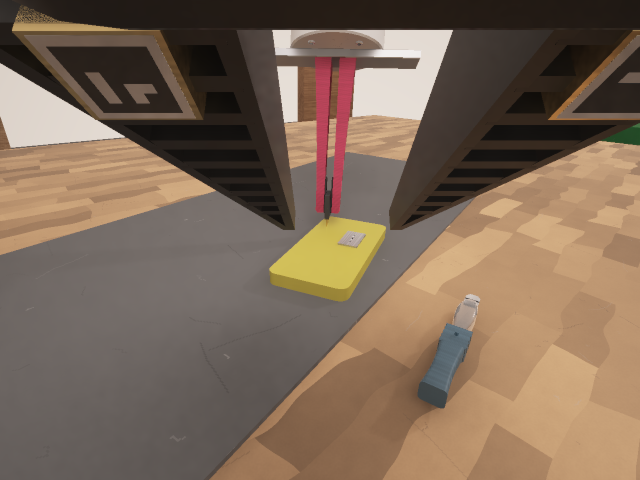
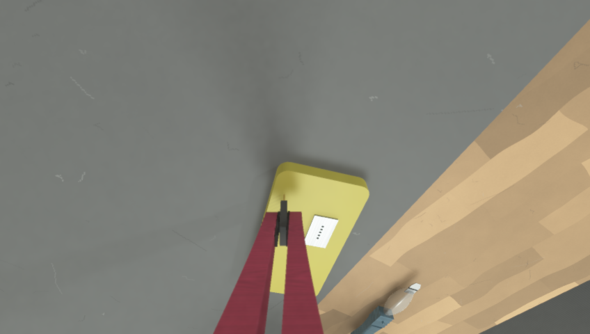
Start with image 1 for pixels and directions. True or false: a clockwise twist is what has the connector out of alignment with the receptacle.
False
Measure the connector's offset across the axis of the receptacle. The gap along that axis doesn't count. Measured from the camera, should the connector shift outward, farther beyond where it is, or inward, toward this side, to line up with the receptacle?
Inward
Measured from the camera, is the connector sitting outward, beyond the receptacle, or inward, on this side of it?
Outward
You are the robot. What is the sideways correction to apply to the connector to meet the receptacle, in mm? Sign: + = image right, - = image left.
+19.8 mm
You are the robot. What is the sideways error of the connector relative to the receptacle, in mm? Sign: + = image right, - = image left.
-19.8 mm
